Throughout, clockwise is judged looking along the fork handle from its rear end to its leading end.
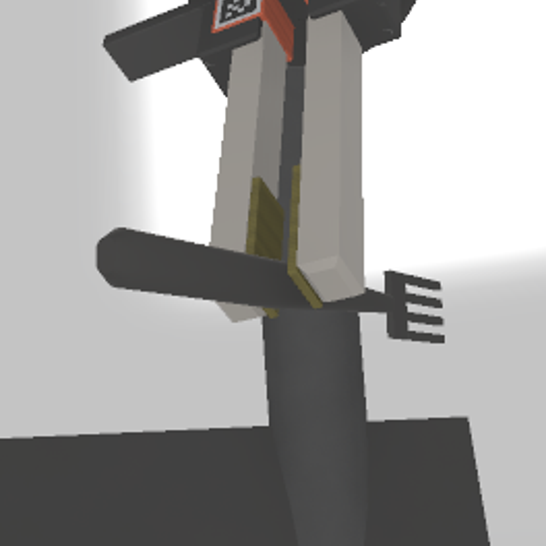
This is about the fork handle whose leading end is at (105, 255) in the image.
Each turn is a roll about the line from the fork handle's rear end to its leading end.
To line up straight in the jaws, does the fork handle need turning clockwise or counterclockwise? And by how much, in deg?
clockwise, 9°

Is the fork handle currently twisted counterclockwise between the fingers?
yes
